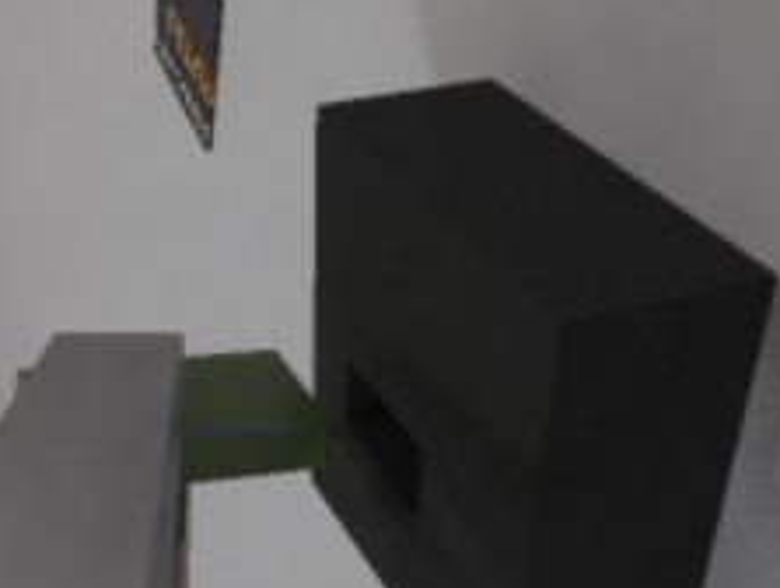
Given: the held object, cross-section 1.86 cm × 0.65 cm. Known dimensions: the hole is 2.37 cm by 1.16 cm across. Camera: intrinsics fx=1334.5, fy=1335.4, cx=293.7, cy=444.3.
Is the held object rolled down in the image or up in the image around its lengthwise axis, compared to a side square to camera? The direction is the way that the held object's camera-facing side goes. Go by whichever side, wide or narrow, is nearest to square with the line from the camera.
Down

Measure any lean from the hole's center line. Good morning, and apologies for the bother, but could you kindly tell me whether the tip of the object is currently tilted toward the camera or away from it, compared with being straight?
Away

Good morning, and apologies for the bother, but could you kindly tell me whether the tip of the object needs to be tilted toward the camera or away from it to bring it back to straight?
Toward

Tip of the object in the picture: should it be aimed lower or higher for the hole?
higher

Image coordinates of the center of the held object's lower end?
(303, 406)

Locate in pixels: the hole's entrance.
(372, 438)

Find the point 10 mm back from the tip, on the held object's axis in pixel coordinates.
(229, 413)

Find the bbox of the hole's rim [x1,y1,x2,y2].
[334, 355, 415, 527]

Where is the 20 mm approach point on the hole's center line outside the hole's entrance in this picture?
(227, 474)
